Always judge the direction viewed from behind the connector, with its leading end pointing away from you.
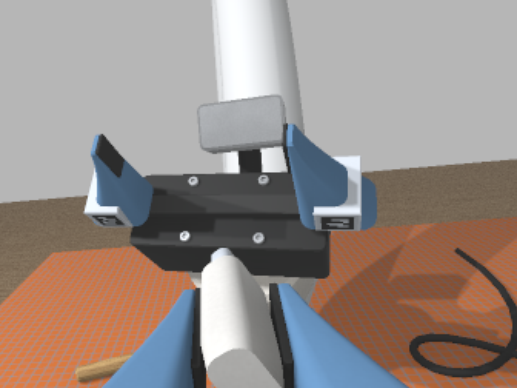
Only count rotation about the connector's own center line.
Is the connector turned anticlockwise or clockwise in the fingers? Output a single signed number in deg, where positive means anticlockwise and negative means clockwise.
30
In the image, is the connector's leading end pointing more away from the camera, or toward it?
Away
